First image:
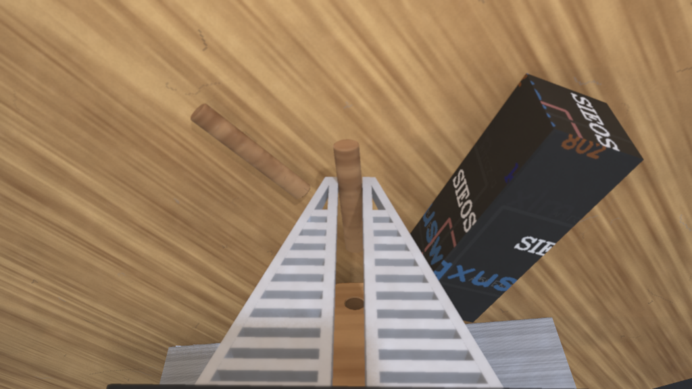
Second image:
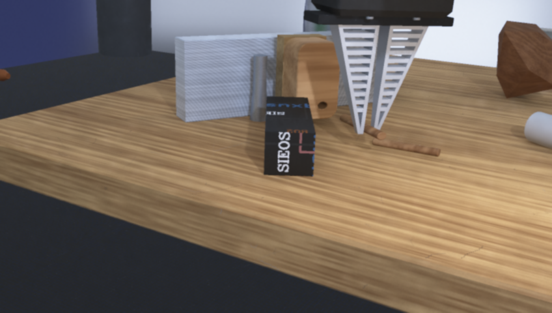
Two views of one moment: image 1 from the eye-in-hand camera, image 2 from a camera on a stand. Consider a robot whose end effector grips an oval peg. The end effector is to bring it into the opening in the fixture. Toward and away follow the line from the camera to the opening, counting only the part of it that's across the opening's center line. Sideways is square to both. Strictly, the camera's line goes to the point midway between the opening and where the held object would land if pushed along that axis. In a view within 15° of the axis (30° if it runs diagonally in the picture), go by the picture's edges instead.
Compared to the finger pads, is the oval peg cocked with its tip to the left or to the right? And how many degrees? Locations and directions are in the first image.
right, 4°

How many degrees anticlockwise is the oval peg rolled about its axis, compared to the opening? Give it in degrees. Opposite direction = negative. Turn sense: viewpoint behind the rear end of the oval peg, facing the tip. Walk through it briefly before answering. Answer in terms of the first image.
Across its tip, its midline runs from (346, 247) to (365, 247)
Matched to the opening, that would run from (346, 248) to (365, 246)
So it's rolled about 2° clockwise
=> -2

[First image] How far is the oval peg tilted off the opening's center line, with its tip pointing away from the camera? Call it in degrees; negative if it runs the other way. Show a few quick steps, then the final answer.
If it were straight, the oval peg would be seen about 39° from end-on
It's seen about 40° from end-on
Its rear end leans 40 - 39 = 1° further from the camera, so its tip points nearer to the camera
=> -1

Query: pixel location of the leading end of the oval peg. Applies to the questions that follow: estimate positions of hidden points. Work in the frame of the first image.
(356, 247)

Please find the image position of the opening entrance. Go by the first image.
(354, 303)

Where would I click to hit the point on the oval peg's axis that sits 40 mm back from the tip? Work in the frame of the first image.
(347, 164)

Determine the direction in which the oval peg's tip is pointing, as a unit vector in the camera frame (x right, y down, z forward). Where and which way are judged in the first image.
[0.08, 0.71, 0.70]

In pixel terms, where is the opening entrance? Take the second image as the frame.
(322, 105)

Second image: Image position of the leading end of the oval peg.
(343, 117)

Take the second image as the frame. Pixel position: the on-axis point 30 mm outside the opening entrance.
(340, 115)

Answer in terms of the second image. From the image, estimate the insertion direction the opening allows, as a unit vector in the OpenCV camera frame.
[-0.37, -0.31, 0.88]

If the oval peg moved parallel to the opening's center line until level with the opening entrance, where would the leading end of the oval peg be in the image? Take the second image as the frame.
(322, 105)

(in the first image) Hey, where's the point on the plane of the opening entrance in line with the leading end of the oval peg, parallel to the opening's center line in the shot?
(354, 303)
